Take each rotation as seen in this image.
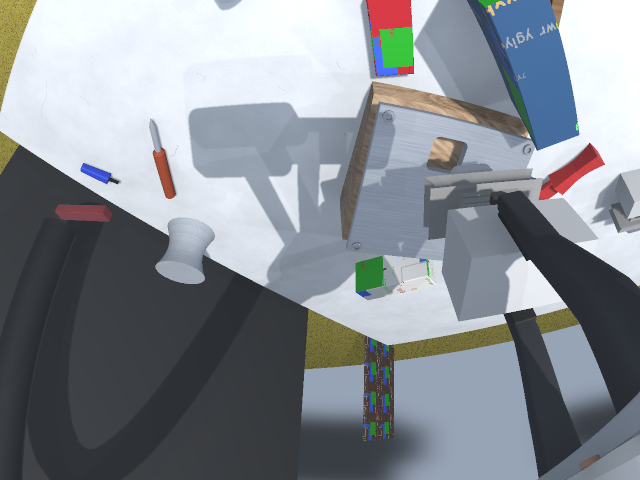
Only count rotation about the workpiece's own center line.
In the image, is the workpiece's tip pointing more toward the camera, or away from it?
away
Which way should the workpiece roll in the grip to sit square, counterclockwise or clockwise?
counterclockwise
